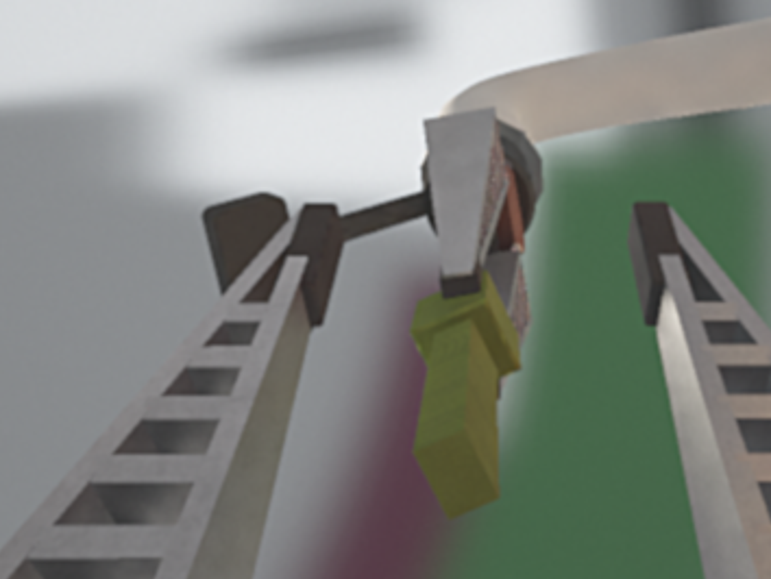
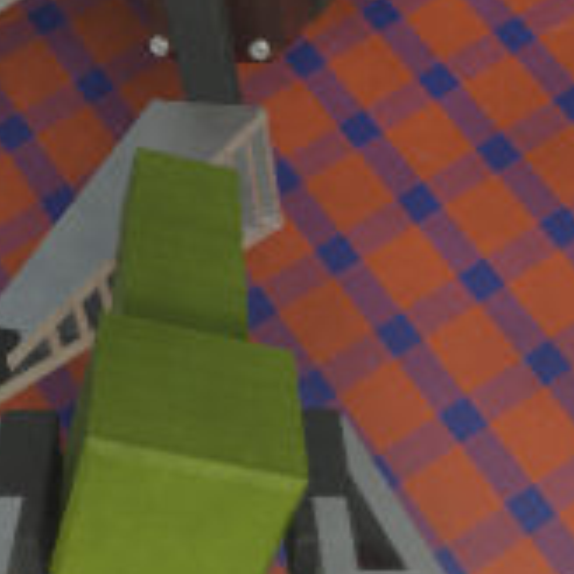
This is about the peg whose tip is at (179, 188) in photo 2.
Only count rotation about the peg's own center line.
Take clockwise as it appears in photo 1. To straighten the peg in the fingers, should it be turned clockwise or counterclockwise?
clockwise
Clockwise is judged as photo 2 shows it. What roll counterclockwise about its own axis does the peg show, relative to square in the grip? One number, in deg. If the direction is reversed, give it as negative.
-15
